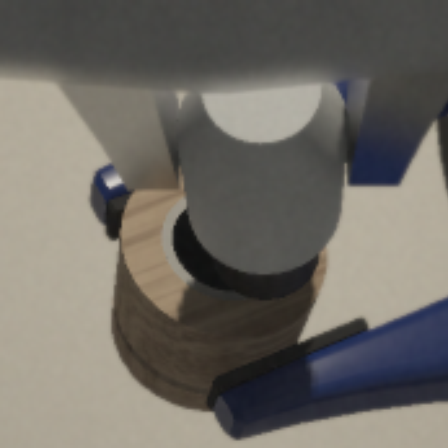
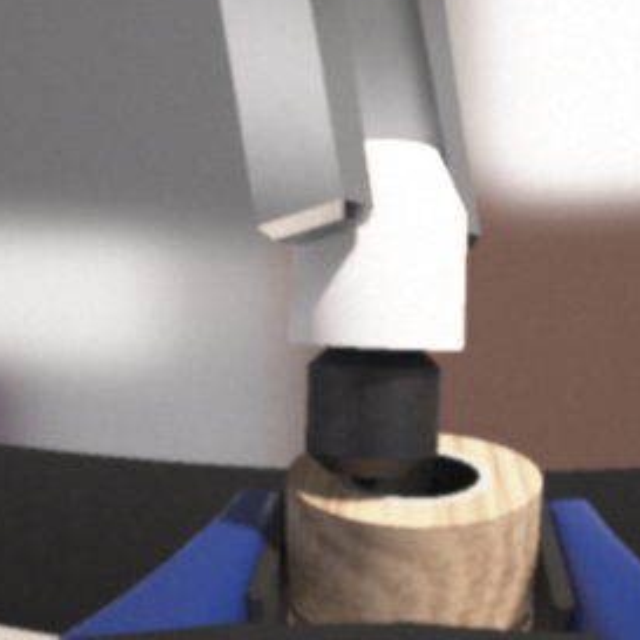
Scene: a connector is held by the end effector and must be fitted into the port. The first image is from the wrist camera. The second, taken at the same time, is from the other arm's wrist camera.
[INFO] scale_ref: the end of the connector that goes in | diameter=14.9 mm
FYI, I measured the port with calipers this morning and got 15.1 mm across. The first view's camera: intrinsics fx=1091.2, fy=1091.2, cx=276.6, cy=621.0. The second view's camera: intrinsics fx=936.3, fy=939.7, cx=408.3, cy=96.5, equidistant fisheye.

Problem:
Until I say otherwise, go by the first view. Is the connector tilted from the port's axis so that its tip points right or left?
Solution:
right

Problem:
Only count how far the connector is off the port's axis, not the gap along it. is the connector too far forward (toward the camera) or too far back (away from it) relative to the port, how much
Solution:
too far forward, 1.1 mm

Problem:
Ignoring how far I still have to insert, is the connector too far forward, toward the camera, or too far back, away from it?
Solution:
It's too far forward.

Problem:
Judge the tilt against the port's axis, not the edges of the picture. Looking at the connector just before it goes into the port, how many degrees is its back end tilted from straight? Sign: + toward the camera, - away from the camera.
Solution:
+10°

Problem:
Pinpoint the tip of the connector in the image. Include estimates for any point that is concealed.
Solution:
(266, 256)

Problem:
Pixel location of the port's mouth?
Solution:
(226, 243)

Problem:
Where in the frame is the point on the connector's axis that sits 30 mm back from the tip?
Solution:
(262, 123)

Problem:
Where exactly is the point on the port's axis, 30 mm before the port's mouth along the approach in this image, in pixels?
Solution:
(268, 83)

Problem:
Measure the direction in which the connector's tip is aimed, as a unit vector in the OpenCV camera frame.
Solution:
[0.00, 0.16, 0.99]

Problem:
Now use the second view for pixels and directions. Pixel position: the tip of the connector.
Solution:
(370, 470)

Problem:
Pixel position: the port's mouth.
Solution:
(414, 474)

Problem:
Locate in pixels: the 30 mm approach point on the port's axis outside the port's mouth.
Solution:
(422, 215)

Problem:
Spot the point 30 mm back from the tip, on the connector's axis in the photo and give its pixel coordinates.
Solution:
(380, 205)

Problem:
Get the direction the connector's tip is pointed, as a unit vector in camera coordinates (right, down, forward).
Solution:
[-0.03, 0.97, -0.26]

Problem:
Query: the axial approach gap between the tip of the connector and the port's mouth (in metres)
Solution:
0.0015 m

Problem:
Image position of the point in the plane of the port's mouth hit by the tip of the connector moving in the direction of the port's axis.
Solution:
(370, 483)

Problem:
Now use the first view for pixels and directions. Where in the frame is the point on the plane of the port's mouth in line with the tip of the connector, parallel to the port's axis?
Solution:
(264, 263)

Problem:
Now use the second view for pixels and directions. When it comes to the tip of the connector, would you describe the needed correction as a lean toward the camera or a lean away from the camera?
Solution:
Away

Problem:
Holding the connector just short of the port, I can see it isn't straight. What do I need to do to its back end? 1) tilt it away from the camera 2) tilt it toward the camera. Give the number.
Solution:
2
